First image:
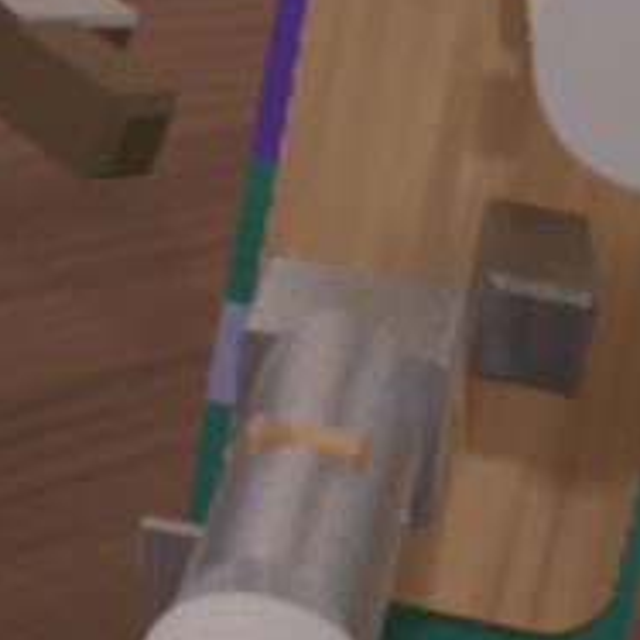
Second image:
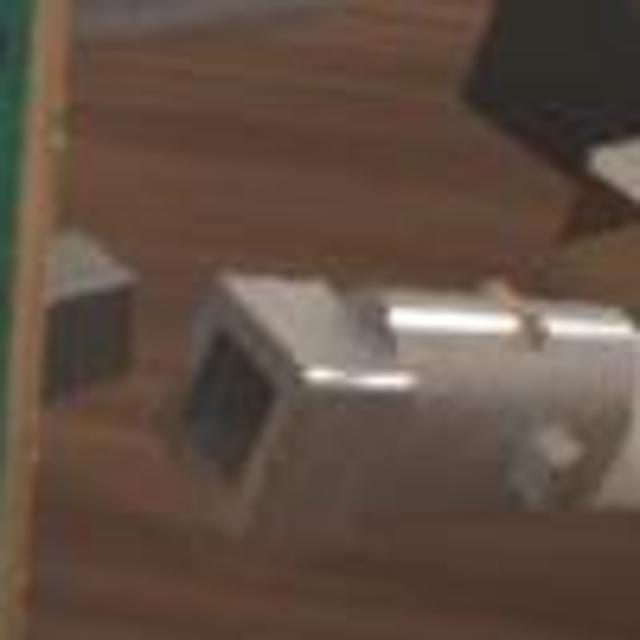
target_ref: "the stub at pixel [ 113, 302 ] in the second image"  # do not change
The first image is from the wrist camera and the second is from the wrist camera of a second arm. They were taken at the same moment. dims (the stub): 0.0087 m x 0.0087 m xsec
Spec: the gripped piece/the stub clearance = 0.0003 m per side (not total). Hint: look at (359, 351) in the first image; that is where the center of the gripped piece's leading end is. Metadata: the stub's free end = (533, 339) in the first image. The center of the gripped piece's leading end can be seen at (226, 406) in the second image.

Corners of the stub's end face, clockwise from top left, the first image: (497, 289), (588, 307), (568, 390), (479, 372)
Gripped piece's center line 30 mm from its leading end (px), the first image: (279, 621)
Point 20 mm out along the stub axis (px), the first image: (541, 453)
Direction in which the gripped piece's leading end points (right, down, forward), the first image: [0.24, -0.47, 0.85]
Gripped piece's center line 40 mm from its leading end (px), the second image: (603, 418)
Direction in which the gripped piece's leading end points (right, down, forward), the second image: [-0.82, -0.03, -0.57]
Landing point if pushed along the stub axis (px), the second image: (200, 413)
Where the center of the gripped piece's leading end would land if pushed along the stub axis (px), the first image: (361, 339)
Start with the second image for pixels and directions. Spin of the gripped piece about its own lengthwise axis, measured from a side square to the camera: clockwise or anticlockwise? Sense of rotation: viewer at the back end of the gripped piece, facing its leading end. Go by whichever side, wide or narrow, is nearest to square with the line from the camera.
Anticlockwise
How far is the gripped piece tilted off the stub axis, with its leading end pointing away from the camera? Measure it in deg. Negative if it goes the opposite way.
-4
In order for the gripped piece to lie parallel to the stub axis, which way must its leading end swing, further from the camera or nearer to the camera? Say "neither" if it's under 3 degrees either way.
Further
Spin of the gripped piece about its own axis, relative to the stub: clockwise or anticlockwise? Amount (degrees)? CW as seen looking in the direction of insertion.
Anticlockwise, 5 degrees
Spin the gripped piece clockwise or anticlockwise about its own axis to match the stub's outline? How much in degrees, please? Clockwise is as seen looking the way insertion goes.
Clockwise, 5 degrees
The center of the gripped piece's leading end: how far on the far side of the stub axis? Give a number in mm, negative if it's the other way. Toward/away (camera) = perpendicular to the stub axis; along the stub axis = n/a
-8.9
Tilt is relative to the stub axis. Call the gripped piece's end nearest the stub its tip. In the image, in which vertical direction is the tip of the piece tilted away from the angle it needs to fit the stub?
Up
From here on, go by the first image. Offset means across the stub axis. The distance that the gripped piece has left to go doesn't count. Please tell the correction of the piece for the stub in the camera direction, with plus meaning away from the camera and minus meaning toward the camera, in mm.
-0.7 mm
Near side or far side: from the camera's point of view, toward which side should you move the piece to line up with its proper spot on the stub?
Near side
